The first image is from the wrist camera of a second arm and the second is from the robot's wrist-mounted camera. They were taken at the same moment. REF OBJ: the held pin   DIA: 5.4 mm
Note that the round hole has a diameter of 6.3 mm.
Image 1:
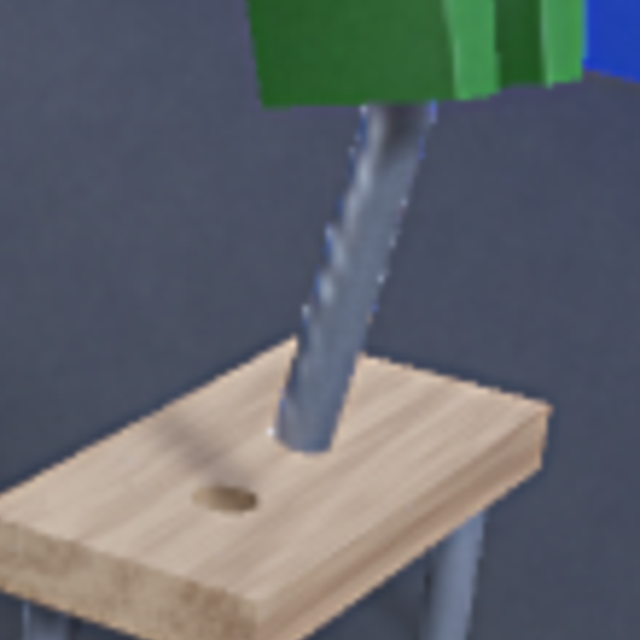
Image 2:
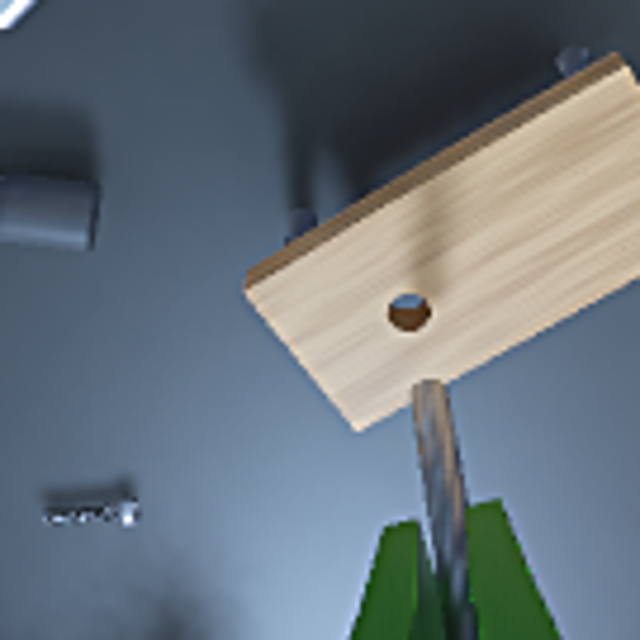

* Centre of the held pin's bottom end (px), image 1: (301,437)
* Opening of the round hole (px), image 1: (225,499)
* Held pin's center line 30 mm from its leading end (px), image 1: (396,119)
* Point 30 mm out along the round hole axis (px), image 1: (261,174)
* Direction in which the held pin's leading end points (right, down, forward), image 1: [-0.17, 0.80, 0.58]
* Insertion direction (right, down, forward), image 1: [-0.05, 0.89, 0.45]
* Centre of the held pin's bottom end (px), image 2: (428,392)
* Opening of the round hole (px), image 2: (409,313)
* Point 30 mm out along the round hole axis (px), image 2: (422,435)
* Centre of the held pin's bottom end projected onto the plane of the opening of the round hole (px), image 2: (424,359)
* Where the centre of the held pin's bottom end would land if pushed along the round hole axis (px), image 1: (290,530)
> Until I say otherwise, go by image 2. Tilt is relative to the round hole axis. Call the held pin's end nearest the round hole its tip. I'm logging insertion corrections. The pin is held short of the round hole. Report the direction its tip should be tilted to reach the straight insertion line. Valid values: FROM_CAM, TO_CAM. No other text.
FROM_CAM
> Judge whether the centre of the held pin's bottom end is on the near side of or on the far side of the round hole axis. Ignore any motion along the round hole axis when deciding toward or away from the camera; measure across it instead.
Far side
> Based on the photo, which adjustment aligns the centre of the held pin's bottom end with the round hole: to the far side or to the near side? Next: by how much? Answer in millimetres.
Near side, 8 mm
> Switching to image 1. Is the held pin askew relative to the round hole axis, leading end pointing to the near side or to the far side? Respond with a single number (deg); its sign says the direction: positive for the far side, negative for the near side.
8
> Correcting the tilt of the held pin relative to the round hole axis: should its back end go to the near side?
No
